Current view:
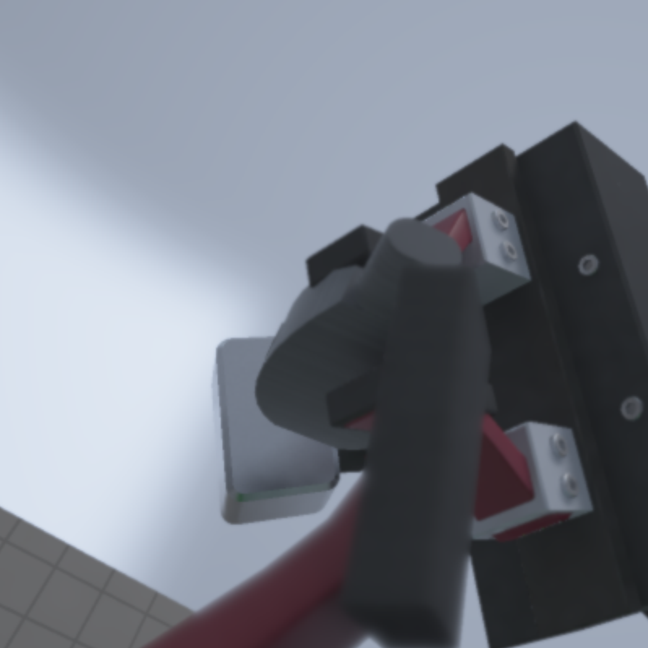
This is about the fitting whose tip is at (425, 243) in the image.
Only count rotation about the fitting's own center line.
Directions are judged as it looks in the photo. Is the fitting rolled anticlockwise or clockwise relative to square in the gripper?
Clockwise

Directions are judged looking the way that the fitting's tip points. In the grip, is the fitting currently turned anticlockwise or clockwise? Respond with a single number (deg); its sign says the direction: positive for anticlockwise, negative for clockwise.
29
